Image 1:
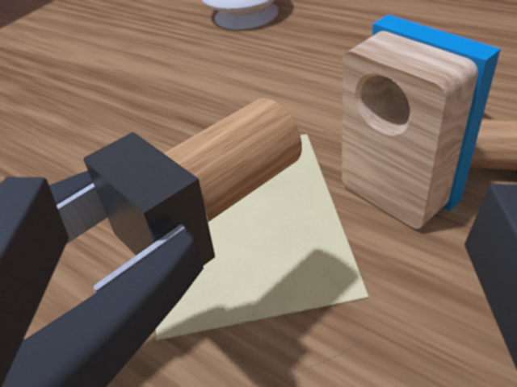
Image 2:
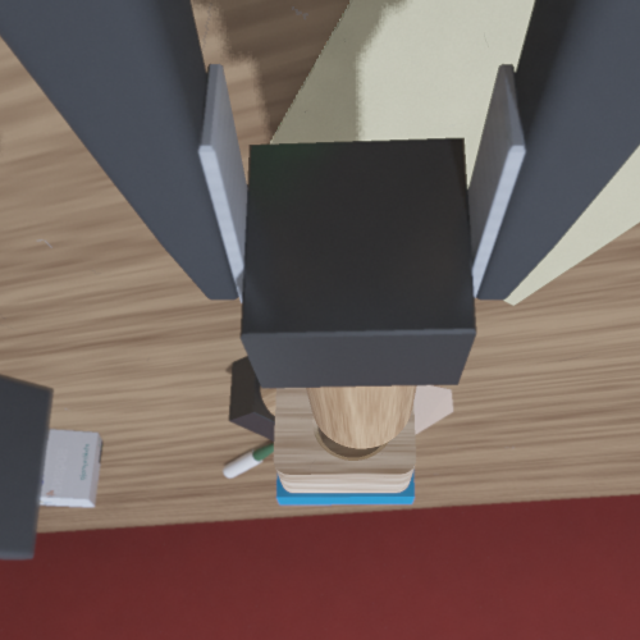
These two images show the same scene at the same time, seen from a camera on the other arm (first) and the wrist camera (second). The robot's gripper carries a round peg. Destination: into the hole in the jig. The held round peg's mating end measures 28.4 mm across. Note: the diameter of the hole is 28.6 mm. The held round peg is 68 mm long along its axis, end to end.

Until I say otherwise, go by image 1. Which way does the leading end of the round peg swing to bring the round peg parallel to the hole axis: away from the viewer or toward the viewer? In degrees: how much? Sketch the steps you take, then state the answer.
If it were straight, the round peg would be seen about 60° from end-on
It's seen about 56° from end-on
Its back end leans 60 - 56 = 4° toward the viewer, so its leading end points away from the viewer
Answer: Toward, 4°
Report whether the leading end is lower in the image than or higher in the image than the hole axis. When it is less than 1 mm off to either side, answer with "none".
Higher
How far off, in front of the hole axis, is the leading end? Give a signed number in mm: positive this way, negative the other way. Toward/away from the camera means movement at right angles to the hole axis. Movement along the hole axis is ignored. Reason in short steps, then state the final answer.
Image 1: leading end at (275,131), hole at (381,105)
Image 2: leading end at (361,399), hole at (353,422)
Let g be the gap along the axis, d the offset away from image 1's camera, and s the offset downward in image 1
s ≈ -16.6 mm
In image 1 it looks 37.8 mm out along the axis: 0.74 g + 0.67 d + 0.03 s = 37.8
In image 2 it looks 2.3 mm across the axis (right is positive): 0.67 d - 0.75 s = 2.3
Solving: g = 65.5 mm, d = -15.1 mm
Answer: 15.1
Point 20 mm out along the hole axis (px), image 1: (354,125)
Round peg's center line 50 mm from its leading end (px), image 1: (171,197)
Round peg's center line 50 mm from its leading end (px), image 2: (358,295)
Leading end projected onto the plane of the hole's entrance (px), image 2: (359,475)
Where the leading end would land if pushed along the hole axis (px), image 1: (381,61)
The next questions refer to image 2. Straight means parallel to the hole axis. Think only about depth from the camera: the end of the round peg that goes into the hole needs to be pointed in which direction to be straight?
Toward the camera
